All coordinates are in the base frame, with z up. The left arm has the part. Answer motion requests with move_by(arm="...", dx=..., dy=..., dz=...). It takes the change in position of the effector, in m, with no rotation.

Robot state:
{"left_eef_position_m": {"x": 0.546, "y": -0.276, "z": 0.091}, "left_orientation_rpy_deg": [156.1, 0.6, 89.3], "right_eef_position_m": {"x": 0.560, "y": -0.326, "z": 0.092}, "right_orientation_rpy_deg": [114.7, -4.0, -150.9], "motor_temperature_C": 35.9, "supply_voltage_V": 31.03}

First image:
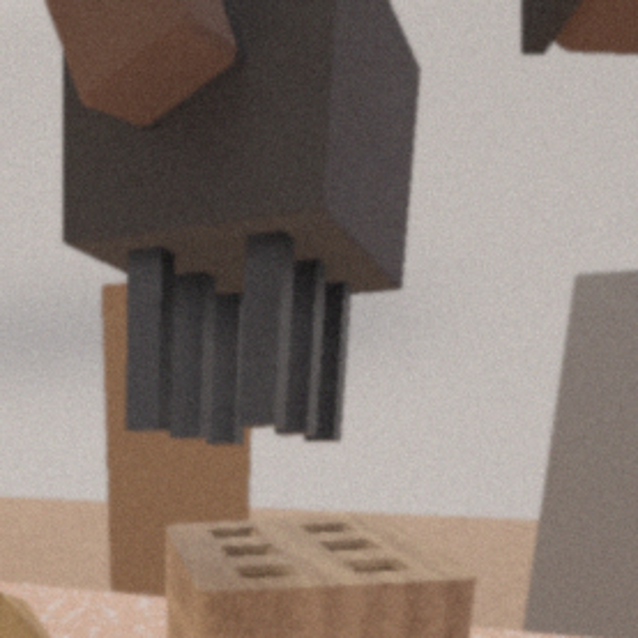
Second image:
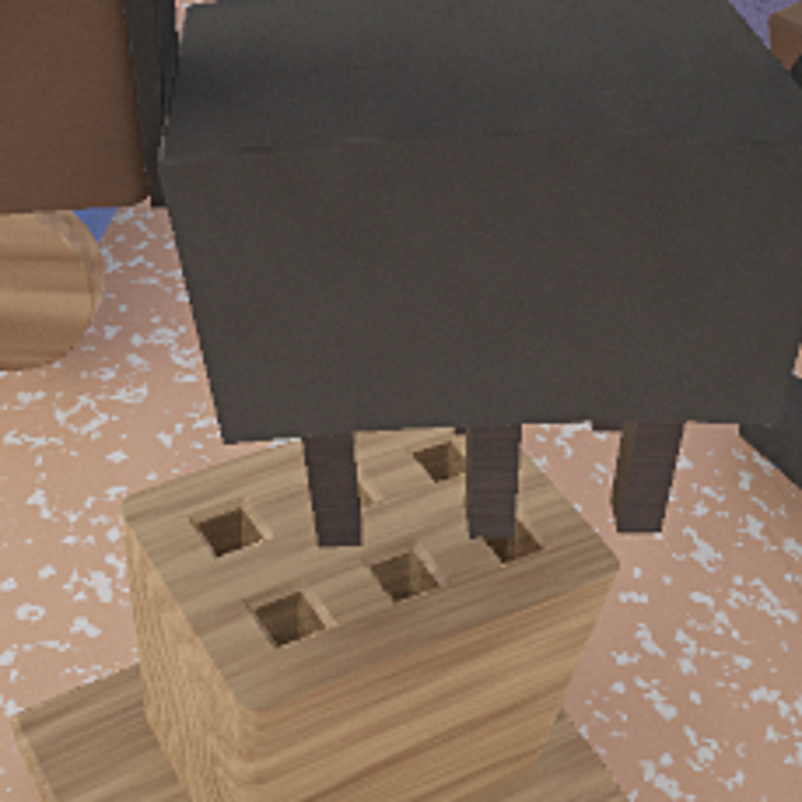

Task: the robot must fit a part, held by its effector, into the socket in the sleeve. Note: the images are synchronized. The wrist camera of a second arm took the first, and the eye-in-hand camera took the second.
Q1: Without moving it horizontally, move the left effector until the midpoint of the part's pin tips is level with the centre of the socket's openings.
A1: move_by(arm="left", dx=0.000, dy=0.000, dz=-0.013)
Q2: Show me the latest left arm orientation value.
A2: [156.1, 0.6, 89.3]
